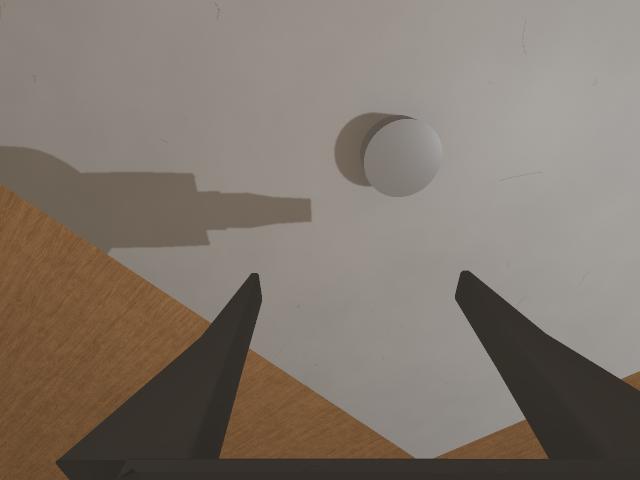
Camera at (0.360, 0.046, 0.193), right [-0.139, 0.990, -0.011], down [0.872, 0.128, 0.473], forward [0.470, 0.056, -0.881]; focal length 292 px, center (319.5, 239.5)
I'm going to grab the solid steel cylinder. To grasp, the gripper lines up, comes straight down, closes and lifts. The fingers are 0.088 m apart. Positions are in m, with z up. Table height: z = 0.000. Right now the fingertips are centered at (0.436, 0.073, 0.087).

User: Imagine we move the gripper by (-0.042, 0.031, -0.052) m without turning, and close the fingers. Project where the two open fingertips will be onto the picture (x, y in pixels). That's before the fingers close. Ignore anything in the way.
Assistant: (339, 173) and (502, 170)

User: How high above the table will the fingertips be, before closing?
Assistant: 0.035 m

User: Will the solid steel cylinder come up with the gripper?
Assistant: No

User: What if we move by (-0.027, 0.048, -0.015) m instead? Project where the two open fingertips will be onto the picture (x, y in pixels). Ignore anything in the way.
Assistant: (373, 232) and (566, 229)

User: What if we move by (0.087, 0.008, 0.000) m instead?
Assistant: (268, 405) and (418, 405)

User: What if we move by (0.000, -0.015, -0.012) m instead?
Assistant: (234, 267) and (417, 265)

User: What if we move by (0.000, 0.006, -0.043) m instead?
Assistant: (284, 242) and (437, 240)

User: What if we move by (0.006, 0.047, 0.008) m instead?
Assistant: (361, 321) and (561, 319)

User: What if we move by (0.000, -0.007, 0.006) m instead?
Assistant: (240, 292) and (446, 290)

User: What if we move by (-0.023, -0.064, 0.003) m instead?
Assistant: (100, 225) and (323, 222)

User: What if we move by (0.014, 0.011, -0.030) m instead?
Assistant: (288, 275) and (446, 273)
